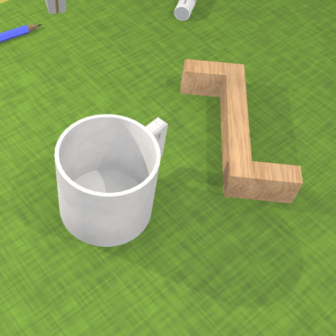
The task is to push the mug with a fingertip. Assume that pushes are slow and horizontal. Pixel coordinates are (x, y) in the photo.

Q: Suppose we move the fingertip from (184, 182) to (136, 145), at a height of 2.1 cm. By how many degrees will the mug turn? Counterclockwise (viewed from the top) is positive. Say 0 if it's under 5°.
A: 31
